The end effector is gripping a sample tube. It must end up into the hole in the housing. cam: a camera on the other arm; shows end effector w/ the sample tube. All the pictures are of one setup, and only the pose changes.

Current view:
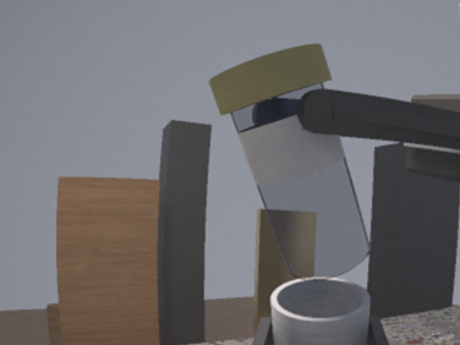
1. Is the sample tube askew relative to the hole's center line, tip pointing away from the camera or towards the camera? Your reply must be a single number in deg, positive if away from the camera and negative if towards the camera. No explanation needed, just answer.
6

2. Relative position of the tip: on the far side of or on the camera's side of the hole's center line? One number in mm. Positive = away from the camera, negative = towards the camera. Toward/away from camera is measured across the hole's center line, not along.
2.9

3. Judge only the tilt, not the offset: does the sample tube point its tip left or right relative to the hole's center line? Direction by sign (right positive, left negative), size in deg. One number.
17

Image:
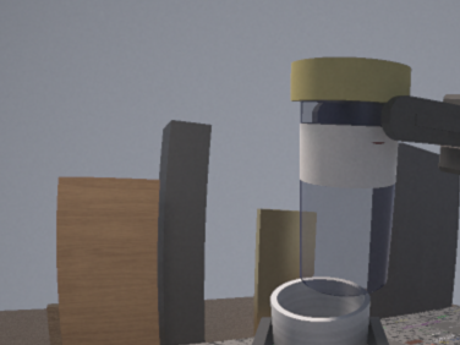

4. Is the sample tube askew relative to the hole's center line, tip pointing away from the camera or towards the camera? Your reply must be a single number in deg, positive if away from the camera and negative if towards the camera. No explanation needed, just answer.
2

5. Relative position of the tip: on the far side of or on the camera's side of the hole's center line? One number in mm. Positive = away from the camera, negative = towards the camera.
-1.9

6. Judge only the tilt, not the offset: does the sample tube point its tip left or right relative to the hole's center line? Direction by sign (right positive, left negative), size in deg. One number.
-1

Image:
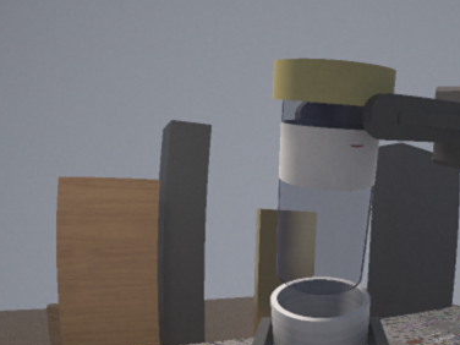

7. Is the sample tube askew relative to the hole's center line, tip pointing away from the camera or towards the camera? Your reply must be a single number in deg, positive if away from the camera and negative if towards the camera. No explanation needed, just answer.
5

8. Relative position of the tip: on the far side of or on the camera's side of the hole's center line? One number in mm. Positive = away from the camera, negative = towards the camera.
-0.1

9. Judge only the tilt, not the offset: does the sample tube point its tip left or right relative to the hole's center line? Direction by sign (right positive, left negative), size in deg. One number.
-4

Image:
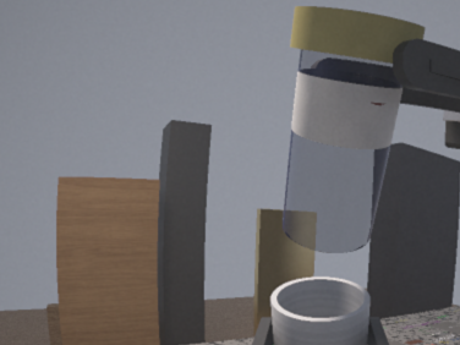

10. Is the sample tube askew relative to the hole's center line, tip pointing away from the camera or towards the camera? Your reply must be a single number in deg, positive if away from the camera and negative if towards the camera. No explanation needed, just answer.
14

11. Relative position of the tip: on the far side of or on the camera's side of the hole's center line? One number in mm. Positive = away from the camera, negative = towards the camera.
1.3

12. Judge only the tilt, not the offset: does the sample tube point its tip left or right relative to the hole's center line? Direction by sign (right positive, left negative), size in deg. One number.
-7

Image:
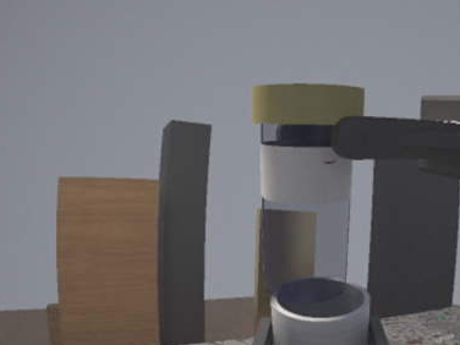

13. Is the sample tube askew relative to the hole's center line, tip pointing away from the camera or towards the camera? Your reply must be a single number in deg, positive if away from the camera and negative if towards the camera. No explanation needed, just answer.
2

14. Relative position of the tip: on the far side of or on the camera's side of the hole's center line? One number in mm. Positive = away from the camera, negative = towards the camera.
4.7

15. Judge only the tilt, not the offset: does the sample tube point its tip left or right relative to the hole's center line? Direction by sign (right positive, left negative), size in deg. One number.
-1

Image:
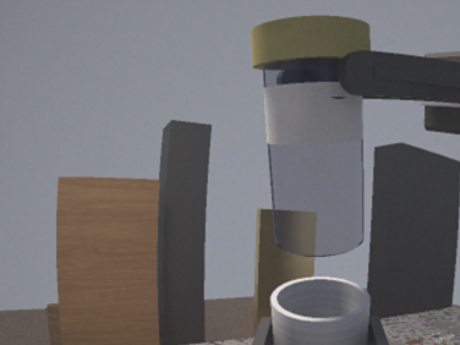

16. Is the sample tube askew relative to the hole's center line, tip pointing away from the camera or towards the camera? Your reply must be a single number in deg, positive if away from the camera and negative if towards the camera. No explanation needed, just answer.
3

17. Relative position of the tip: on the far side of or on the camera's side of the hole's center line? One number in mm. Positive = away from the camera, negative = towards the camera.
0.6

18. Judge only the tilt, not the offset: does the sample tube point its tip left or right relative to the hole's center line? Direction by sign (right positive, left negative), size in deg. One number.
2

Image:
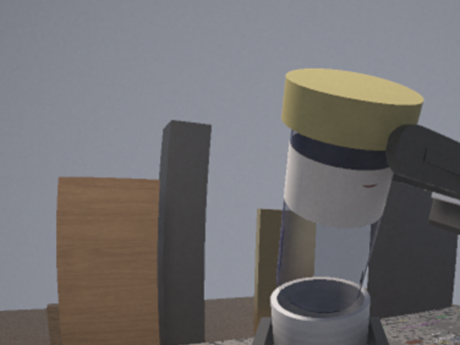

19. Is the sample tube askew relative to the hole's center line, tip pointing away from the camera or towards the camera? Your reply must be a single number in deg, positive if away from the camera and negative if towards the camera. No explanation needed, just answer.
18

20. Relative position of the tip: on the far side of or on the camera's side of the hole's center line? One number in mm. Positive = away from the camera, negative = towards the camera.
0.2

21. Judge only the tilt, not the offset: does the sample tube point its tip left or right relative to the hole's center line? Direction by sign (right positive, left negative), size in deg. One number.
-8

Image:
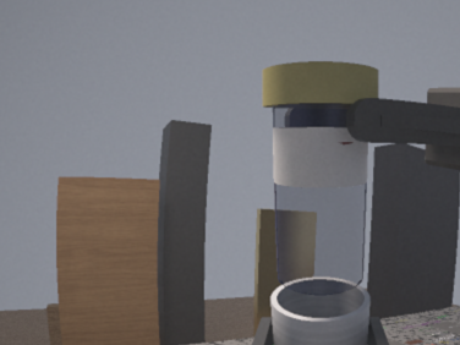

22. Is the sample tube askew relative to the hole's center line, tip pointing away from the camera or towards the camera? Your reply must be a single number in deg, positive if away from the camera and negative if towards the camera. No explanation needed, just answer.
0

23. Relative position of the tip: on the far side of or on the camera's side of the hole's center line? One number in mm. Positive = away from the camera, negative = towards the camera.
0.0

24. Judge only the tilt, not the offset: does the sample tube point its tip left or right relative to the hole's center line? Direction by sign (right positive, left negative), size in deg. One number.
0
